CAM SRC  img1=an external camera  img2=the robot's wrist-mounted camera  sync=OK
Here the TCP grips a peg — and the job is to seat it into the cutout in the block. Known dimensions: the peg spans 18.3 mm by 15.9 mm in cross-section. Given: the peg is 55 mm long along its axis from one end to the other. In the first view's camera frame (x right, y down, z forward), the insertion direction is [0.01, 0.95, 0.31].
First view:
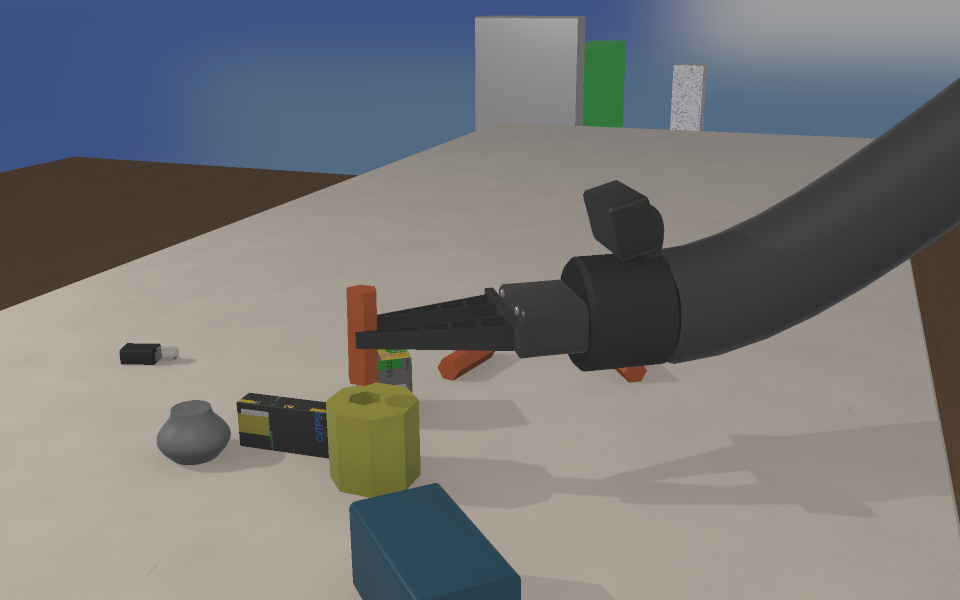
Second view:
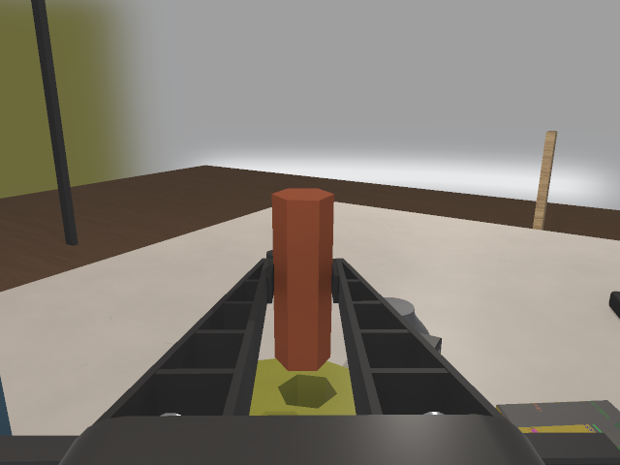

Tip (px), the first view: [363, 379]
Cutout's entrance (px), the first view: [365, 398]
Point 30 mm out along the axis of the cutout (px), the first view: [362, 350]
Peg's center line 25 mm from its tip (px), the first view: [362, 339]
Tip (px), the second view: [302, 357]
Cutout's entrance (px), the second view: [307, 390]
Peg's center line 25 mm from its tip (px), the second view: [302, 287]
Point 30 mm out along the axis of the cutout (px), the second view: [307, 308]
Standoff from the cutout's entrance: 12.2 mm
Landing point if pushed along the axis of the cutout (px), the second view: [302, 389]
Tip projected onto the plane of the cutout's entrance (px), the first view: [364, 399]

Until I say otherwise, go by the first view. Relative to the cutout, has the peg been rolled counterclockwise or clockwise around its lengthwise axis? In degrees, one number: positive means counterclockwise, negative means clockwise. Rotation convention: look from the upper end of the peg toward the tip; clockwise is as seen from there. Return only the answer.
10.9

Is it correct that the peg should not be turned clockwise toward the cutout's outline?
No

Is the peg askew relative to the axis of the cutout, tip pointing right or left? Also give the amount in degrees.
1.3 degrees left

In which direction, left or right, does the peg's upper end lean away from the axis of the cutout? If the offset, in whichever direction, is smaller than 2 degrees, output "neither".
neither

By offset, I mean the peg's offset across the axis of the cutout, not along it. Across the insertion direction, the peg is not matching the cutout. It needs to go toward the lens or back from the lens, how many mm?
Back from the lens, 1.6 mm.

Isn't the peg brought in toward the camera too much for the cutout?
Yes
